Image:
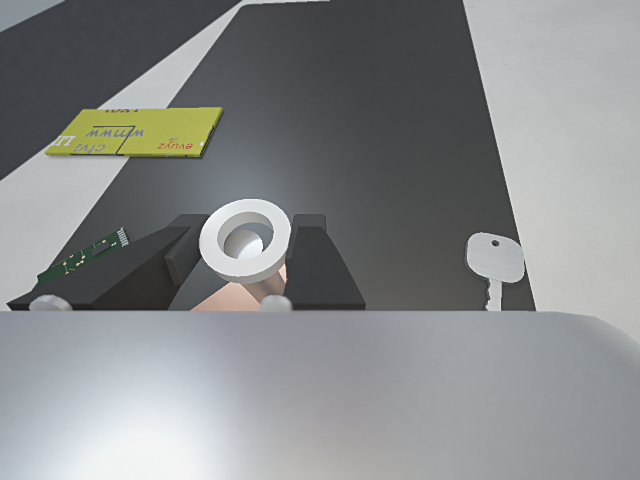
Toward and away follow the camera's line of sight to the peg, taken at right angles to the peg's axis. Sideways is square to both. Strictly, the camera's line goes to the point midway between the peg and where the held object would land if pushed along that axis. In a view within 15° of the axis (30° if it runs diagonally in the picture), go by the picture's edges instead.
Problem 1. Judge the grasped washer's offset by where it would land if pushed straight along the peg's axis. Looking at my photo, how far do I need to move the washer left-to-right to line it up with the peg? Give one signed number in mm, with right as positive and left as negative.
-4 mm
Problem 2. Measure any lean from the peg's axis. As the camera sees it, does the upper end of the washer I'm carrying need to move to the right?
No
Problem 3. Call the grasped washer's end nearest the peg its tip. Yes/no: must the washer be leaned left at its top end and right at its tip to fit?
yes
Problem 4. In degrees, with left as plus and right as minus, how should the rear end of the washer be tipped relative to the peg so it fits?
+4.1°
